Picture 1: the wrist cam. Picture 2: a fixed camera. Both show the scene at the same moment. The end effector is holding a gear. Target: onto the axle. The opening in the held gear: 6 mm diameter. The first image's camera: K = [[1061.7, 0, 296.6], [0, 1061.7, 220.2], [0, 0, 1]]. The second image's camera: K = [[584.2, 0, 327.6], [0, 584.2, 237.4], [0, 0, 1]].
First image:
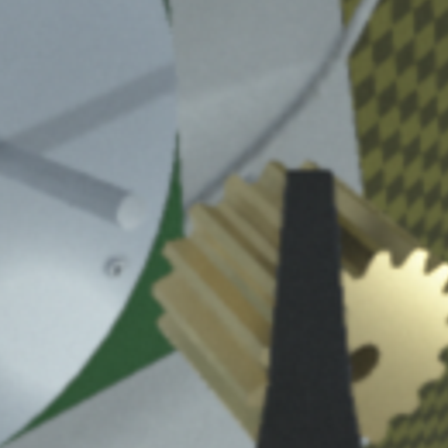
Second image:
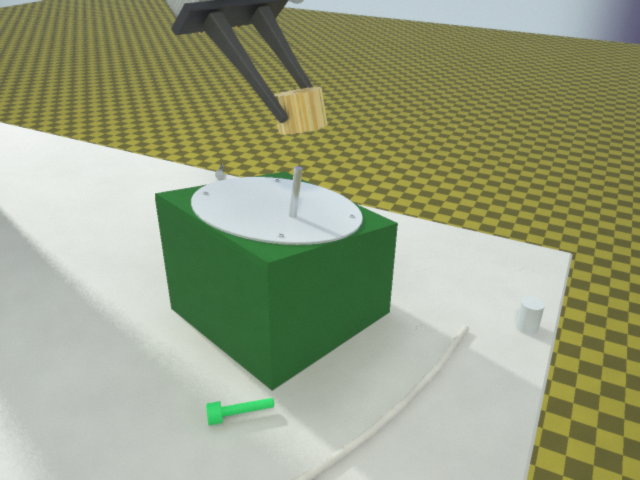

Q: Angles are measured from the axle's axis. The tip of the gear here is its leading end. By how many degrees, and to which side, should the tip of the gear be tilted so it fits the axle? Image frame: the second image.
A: 17° to the left

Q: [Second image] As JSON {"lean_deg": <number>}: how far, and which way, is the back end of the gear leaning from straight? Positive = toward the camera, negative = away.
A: {"lean_deg": -4}
